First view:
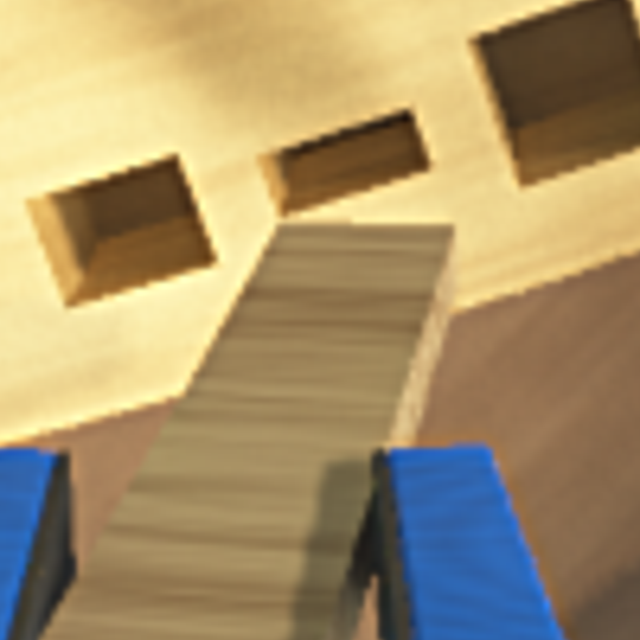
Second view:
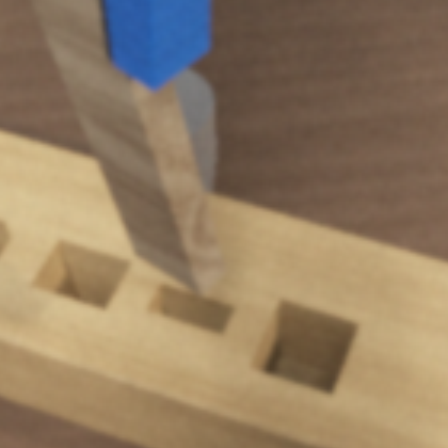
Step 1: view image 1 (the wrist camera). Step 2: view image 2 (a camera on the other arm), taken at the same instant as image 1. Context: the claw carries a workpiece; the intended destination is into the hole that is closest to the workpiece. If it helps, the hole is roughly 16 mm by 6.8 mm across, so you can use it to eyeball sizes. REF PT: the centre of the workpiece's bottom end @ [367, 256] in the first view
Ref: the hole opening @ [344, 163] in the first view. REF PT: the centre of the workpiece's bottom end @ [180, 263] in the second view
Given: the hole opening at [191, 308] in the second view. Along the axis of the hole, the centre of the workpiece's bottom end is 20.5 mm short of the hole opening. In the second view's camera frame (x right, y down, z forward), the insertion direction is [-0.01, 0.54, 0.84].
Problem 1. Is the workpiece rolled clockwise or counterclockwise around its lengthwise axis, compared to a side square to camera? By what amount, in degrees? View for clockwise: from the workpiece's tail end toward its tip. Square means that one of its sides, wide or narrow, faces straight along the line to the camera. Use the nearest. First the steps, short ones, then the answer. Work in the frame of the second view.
Across its tip, its midline runs from [167, 275] to [192, 250]
Square to the camera, that would run from [162, 269] to [198, 257]
So it's rolled about 32° counterclockwise
Answer: Counterclockwise, 32°
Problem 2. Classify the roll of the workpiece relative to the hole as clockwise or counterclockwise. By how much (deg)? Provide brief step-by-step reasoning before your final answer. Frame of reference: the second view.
Across its tip, its midline runs from [167, 275] to [192, 250]
Matched to the hole, that would run from [172, 277] to [187, 248]
So it's rolled about 19° clockwise
Answer: Clockwise, 19°
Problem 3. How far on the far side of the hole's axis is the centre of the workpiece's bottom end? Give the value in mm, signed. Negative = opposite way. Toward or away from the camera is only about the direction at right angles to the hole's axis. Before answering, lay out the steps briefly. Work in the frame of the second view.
The second view: tip at [180, 263], hole at [191, 308]
The first view: tip at [367, 256], hole at [344, 163]
Let g be the gap along the axis, d the offset away from the second view's camera, and s the offset to the right in the second view
s ≈ -0.6 mm
In the second view it looks 8.0 mm out along the axis: 0.55 g + 0.84 d = 8.0
In the first view it looks 8.1 mm out along the axis: 0.27 g - 0.52 d - 0.81 s = 8.1
Solving: g = 20.6 mm, d = -4.0 mm
Answer: -4.0
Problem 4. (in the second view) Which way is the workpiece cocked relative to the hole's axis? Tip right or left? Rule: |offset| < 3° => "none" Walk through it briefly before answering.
Tip at [180, 263]
50 mm back along its center line: [95, 18]
If it were straight, that would be at [139, 28]
The difference has a component of 42.5 px left
At about 8.07 px/mm, that's 42.5 / 8.07 = 5.3 mm
Its tail end leans asin(5.3 / 50) = 6° that way, so its tip points right
Answer: Right
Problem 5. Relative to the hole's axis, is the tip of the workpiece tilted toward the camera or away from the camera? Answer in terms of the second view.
Toward
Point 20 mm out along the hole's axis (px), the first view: [337, 223]
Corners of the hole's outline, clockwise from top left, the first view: [255, 156], [411, 106], [433, 169], [278, 219]
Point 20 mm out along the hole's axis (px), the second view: [180, 246]
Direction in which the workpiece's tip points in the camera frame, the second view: [0.11, 0.58, 0.81]
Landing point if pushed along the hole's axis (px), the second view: [191, 326]
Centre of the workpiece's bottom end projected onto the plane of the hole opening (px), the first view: [372, 192]
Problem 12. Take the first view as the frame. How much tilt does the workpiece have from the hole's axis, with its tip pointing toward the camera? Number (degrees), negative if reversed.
3
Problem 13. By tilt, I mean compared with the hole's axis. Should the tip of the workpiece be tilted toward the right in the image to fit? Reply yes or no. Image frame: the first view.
no
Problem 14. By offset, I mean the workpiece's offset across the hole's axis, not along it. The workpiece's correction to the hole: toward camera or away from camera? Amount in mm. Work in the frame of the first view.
Toward camera, 2.7 mm.
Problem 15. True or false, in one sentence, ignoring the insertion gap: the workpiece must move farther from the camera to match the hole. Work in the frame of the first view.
False, it must not move farther from the camera.
